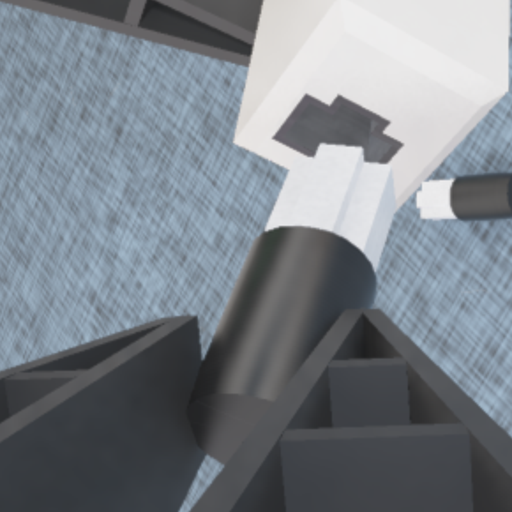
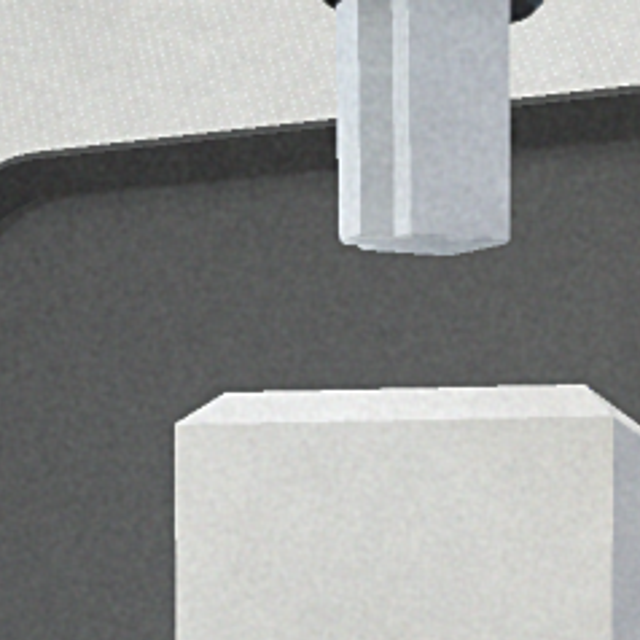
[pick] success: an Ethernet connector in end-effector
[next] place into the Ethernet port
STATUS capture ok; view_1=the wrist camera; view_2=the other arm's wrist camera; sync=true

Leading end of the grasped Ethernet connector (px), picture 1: (347, 180)
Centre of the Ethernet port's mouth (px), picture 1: (338, 141)
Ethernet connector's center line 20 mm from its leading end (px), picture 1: (302, 302)
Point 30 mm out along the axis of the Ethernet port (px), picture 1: (312, 325)
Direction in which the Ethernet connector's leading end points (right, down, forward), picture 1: [0.17, -0.75, 0.64]
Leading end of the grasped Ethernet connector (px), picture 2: (431, 247)
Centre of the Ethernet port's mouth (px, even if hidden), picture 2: (496, 408)
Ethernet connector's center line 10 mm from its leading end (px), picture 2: (430, 87)
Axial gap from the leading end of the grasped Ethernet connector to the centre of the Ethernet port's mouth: 10.7 mm
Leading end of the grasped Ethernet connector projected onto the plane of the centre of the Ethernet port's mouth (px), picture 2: (432, 409)
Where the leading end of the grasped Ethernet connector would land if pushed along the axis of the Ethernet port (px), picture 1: (354, 119)
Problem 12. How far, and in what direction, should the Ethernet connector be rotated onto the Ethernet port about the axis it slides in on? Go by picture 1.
37 degrees clockwise
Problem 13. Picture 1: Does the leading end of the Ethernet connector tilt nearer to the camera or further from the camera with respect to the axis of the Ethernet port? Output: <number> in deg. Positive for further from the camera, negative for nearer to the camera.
1
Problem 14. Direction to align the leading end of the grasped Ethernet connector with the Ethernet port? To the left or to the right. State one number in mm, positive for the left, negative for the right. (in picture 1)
1.7
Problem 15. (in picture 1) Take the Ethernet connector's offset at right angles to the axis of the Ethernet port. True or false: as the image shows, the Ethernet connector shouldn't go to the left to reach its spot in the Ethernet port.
False
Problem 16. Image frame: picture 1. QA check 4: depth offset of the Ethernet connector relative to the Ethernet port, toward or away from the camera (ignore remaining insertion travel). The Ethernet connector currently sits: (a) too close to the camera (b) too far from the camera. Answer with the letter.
a
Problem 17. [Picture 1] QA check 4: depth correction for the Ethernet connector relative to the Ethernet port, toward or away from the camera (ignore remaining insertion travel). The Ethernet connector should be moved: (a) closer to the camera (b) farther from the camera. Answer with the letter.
b
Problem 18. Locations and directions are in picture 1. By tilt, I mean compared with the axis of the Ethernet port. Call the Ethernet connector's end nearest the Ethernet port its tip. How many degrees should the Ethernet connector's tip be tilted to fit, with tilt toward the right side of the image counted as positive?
-9°
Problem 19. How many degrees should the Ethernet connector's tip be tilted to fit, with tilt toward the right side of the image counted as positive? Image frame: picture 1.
-9°
